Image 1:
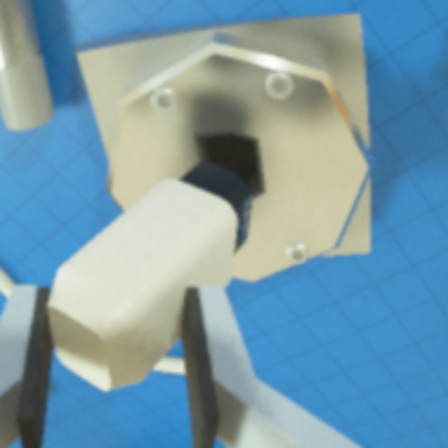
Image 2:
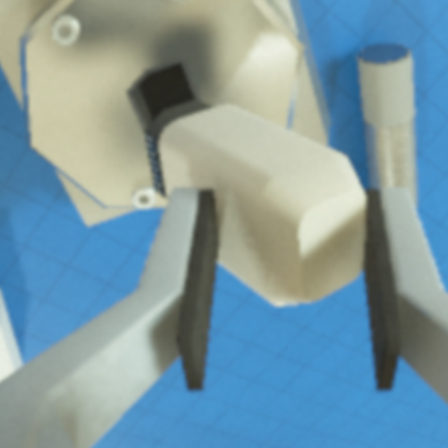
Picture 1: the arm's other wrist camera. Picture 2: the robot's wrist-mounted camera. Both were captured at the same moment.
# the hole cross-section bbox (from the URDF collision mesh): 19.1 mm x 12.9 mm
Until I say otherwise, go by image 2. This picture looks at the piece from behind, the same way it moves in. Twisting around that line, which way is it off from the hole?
Clockwise.

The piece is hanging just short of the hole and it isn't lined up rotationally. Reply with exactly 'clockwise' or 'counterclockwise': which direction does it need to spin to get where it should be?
counterclockwise

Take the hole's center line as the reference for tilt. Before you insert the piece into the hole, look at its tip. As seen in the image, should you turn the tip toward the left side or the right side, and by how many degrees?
The right side, 28 degrees

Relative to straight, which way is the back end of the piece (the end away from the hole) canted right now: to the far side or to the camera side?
Camera side

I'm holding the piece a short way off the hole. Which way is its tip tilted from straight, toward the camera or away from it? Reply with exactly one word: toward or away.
away
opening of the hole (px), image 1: [231, 169]
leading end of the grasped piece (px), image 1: [225, 205]
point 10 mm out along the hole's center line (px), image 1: [230, 189]
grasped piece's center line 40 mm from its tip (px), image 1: [107, 321]
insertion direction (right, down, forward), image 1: [0.19, -0.66, 0.73]
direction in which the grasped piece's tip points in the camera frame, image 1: [0.62, -0.61, 0.49]
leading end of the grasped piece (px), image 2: [175, 151]
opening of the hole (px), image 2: [168, 107]
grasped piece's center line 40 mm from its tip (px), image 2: [301, 226]
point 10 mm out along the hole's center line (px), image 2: [169, 128]
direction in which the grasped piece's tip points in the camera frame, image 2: [-0.62, -0.37, 0.69]
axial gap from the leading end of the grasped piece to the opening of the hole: 18 mm
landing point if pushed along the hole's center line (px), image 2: [172, 110]
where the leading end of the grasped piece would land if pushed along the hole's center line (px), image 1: [228, 165]
